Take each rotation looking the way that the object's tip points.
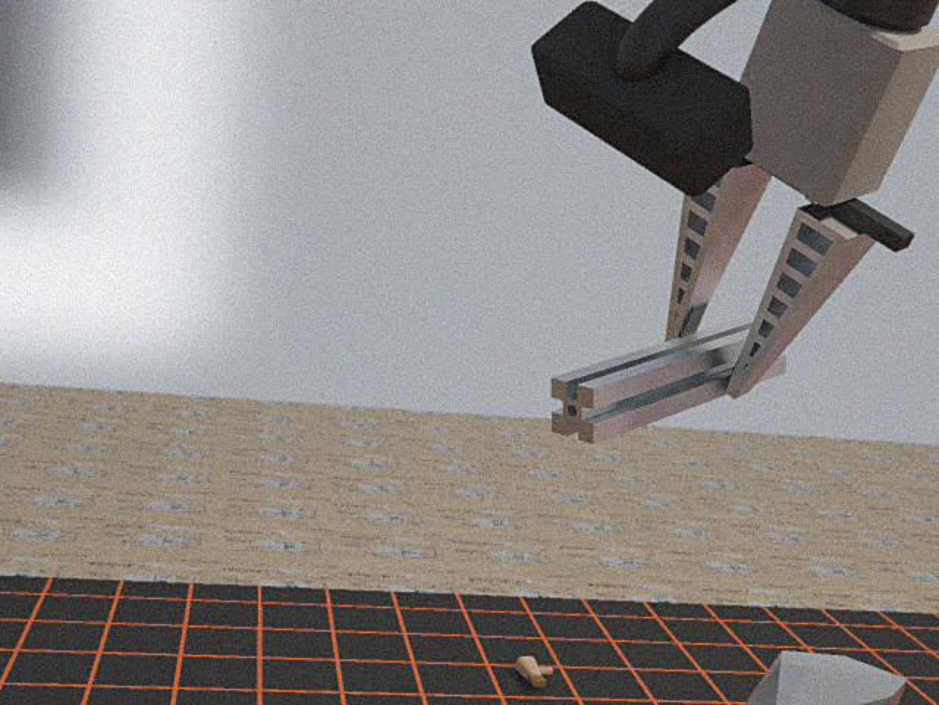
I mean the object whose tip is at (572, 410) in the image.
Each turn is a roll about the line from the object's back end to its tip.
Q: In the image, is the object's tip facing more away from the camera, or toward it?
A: Toward

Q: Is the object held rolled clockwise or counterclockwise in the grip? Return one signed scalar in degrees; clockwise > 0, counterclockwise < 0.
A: 25
